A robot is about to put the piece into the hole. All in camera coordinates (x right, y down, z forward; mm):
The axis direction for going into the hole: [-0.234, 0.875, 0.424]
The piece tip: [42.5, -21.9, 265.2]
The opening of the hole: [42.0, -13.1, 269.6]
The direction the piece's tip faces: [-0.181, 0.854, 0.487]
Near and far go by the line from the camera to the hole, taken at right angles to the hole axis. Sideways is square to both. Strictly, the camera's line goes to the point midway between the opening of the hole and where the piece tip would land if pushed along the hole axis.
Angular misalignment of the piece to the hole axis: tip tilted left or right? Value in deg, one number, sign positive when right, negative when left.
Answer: 2

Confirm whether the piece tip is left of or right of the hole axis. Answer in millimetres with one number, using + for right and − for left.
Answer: -1.8

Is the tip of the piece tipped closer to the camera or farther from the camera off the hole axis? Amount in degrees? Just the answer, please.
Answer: 4 deg farther

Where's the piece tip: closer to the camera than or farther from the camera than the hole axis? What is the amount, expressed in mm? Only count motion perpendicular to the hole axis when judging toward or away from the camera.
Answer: 0.6 mm closer
